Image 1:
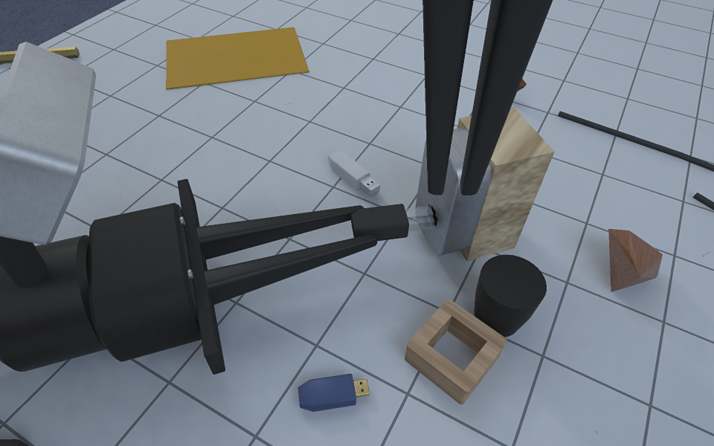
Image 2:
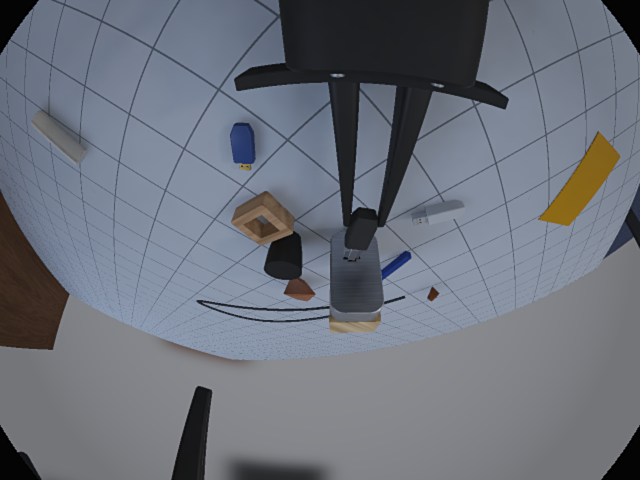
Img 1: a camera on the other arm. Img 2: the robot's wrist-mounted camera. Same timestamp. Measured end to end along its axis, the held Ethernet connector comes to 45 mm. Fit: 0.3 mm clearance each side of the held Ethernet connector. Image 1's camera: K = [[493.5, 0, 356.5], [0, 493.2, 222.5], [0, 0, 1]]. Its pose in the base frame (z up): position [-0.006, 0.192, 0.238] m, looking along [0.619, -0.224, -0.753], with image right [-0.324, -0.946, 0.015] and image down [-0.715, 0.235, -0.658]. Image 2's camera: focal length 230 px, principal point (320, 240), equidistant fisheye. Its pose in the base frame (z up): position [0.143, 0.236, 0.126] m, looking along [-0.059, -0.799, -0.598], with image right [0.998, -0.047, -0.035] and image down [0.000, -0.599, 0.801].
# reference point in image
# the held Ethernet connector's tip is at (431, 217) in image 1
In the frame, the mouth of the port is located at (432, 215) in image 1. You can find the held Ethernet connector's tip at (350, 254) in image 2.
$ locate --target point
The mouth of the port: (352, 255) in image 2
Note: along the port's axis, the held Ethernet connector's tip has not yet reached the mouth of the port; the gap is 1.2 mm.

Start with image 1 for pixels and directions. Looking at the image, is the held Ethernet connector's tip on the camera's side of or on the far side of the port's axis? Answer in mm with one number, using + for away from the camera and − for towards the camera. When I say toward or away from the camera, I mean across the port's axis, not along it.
-0.8

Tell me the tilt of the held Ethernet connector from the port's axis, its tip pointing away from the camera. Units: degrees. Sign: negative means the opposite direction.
-7.1

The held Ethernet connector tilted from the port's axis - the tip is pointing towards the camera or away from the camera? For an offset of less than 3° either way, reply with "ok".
towards

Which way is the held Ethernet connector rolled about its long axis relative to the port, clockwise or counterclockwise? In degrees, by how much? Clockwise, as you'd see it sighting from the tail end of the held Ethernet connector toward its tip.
clockwise, 1.3°
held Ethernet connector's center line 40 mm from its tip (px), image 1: (361, 225)
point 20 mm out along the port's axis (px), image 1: (399, 223)
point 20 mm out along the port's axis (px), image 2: (354, 239)
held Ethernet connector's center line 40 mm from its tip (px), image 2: (365, 219)
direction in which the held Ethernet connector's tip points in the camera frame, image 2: [-0.13, 0.61, 0.78]
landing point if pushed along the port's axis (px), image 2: (350, 255)
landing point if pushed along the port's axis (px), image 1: (433, 216)
